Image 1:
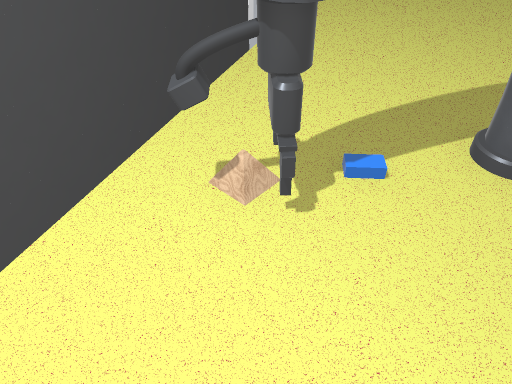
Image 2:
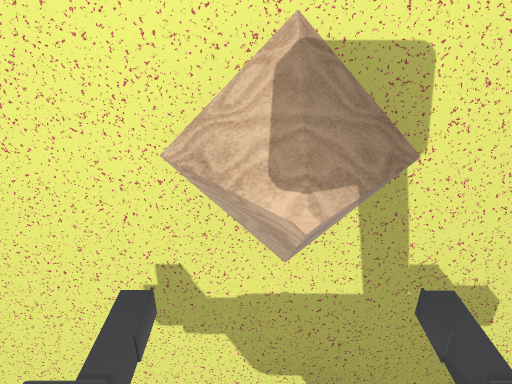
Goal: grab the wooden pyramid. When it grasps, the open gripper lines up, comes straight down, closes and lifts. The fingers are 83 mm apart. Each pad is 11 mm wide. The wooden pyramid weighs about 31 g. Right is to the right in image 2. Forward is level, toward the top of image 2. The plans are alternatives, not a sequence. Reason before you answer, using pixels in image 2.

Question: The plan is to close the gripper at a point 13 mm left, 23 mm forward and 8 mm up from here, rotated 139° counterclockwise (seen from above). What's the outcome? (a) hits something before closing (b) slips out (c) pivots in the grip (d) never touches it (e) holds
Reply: Open fingertips: (108, 159) and (351, 329)
Their height above the table: 29 mm
Way in: clear.
Between the pads: nothing. They close 6 mm to the side of it.
Answer: d

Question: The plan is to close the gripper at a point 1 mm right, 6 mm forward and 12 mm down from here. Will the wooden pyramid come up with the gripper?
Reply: Open fingertips: (163, 260) and (408, 260)
Their height above the table: 9 mm
Way in: clear.
The fingers overlap it by 4 mm from their tips.
They meet a corner or a slope.
That's too steep for friction to hold.
Answer: No.
